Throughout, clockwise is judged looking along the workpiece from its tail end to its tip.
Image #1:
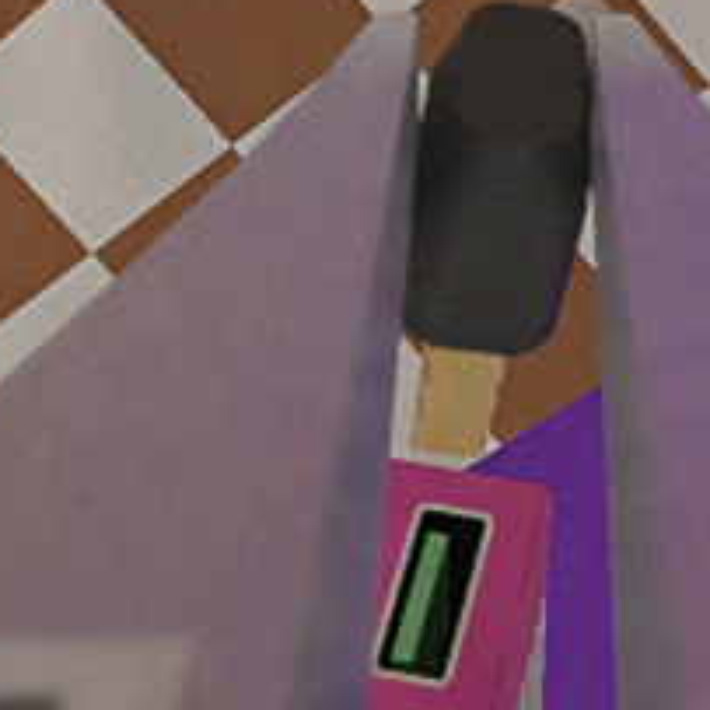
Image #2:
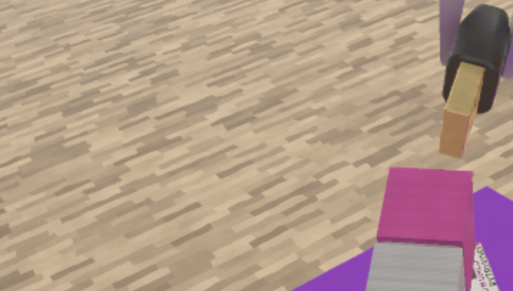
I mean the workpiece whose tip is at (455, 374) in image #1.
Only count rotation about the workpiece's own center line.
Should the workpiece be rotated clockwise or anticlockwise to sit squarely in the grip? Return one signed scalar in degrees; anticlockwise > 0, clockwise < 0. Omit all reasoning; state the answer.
3
